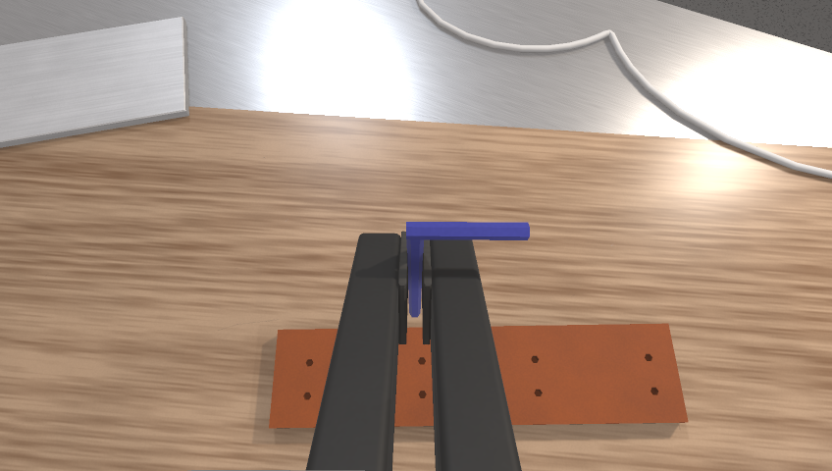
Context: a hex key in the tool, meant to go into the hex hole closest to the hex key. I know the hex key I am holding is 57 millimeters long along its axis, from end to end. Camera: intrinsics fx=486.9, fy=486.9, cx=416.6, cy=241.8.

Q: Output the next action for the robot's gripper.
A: Move the hex key 1.3 mm right and 1.8 mm down in the image. Then slide it straight in.

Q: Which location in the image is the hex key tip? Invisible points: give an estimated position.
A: (414, 312)

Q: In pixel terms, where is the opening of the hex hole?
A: (421, 361)

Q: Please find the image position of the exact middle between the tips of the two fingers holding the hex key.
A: (415, 258)

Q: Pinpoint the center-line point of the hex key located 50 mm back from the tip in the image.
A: (415, 243)

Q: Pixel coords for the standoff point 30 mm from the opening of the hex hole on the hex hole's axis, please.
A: (421, 350)

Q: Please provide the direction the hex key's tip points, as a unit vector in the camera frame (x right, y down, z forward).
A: [-0.01, 0.39, 0.92]

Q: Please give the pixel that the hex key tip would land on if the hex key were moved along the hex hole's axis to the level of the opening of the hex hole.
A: (418, 357)
